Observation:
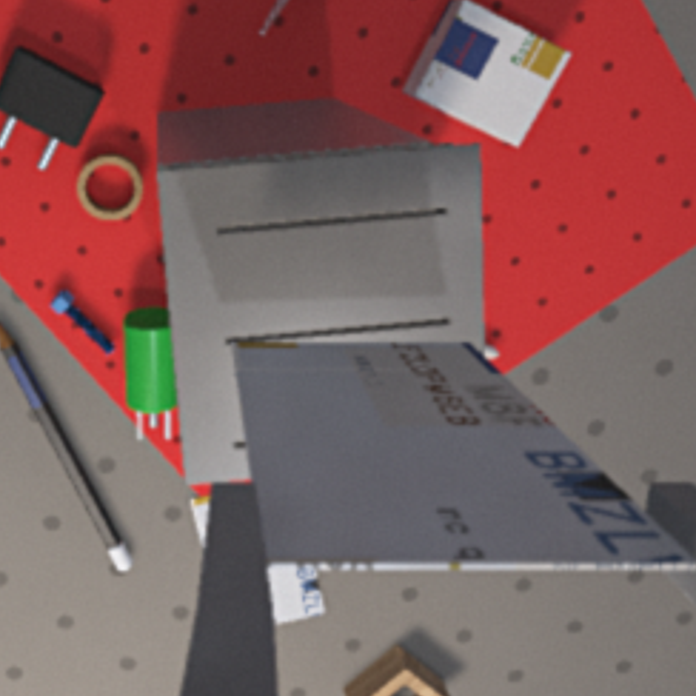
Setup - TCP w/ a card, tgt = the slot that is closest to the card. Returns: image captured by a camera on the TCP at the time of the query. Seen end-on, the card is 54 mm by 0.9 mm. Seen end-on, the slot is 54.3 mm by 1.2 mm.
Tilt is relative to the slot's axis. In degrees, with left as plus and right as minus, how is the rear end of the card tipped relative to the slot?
+2°
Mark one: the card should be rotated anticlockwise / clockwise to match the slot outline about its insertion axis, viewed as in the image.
anticlockwise
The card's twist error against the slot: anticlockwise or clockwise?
The twist error is clockwise.
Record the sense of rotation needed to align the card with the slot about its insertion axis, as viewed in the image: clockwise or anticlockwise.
anticlockwise
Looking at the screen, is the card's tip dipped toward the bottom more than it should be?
No
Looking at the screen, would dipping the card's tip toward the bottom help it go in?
Yes
